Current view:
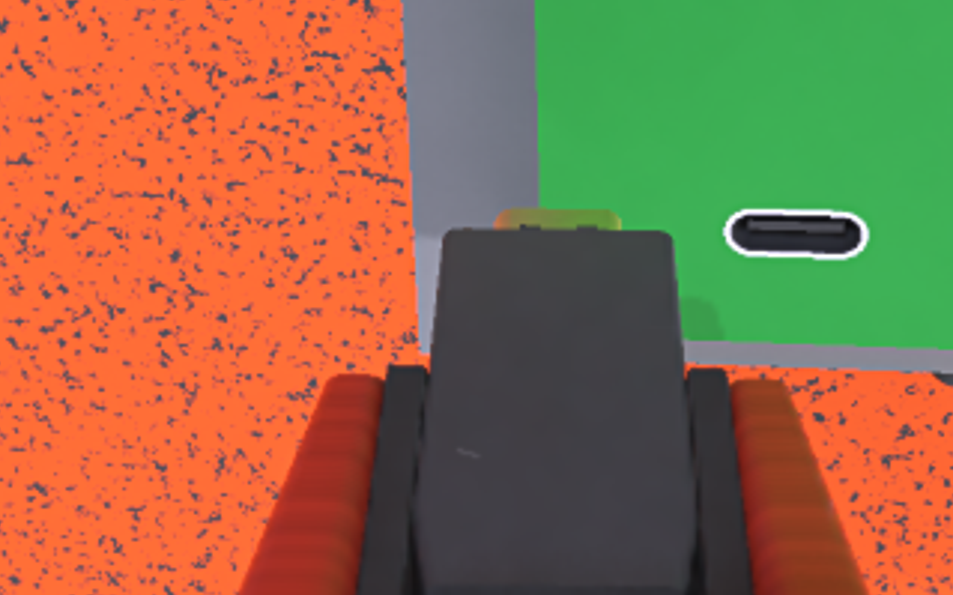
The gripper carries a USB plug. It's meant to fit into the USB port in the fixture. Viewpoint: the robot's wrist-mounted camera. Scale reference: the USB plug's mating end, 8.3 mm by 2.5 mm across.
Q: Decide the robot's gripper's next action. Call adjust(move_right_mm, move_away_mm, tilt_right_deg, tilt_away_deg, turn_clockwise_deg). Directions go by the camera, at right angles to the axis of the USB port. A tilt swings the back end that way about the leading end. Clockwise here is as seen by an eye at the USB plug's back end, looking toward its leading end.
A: adjust(15.9, 5.9, -4, 13, -1)

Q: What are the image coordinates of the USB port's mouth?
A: (796, 233)

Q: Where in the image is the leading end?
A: (558, 224)

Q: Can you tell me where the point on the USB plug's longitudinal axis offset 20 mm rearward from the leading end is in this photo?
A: (556, 374)

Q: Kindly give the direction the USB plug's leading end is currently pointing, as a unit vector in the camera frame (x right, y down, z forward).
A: [0.02, -0.26, 0.97]

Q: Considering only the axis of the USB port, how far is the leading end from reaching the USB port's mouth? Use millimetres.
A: 8.1 mm

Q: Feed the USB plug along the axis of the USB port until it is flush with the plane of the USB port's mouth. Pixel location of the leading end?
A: (566, 150)
